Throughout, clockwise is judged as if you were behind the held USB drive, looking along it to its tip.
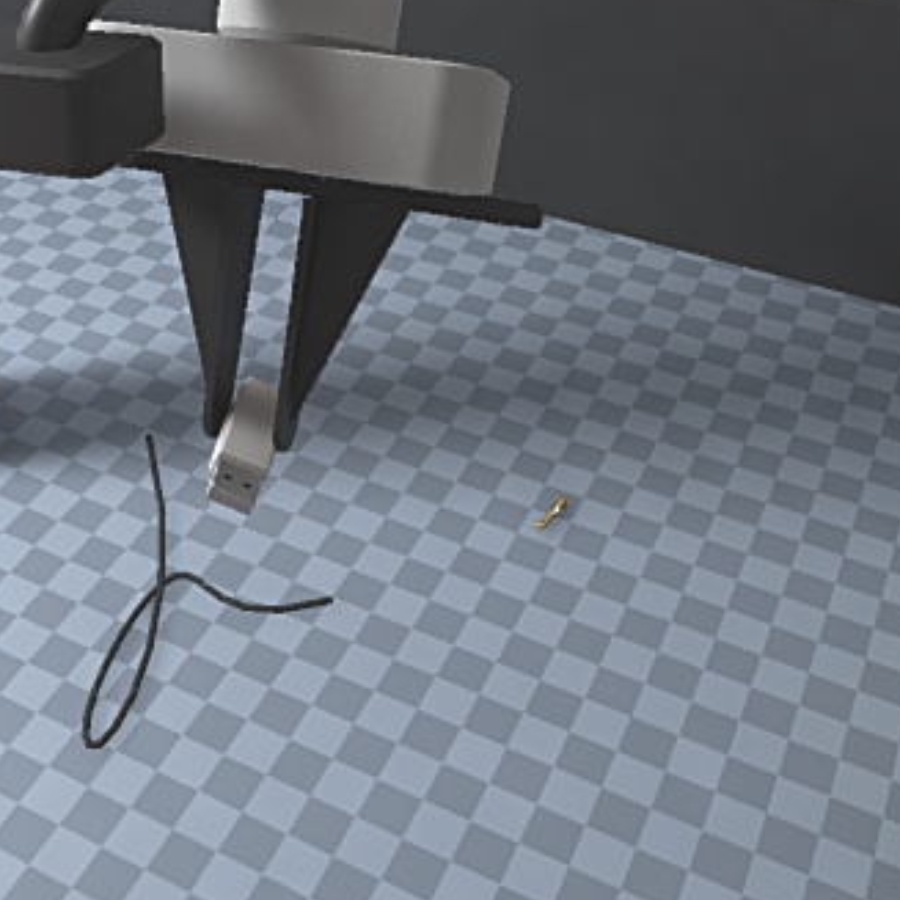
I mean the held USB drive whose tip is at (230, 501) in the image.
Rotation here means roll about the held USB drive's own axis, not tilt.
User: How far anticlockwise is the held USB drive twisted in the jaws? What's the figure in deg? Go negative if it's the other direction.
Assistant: 22
